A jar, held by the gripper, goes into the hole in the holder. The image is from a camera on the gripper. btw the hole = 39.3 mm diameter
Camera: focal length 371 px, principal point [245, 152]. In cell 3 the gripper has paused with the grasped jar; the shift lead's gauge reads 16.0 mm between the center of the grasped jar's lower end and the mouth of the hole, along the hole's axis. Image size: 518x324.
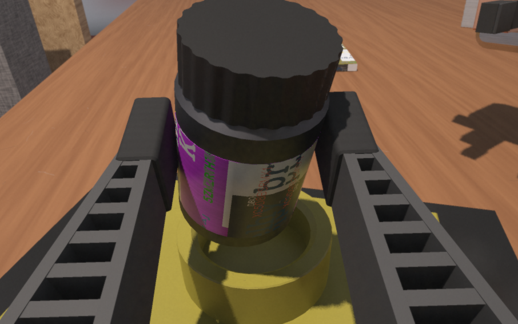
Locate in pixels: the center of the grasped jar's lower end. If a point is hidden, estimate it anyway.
[236, 199]

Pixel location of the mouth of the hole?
[253, 224]

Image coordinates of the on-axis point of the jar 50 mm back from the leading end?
[256, 58]

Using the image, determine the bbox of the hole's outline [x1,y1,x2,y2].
[196, 190, 310, 268]

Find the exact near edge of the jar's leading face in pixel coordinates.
[236, 244]

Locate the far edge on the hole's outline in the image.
[250, 190]

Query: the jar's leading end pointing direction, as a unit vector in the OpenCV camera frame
[-0.10, 0.69, 0.71]

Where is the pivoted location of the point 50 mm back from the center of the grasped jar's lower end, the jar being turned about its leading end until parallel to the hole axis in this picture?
[225, 35]

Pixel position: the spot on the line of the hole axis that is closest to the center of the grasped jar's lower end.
[252, 187]

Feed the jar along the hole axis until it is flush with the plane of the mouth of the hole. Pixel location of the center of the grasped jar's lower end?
[239, 237]

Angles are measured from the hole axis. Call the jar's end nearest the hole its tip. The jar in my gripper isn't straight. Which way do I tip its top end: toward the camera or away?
Away from the camera.

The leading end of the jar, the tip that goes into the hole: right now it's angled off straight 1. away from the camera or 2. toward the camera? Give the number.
1

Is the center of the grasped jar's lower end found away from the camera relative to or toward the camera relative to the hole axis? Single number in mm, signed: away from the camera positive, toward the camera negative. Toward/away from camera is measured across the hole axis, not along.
-6

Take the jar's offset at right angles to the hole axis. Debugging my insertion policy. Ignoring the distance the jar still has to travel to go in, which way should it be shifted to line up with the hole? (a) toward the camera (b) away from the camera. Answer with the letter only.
b

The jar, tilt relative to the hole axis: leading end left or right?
Left
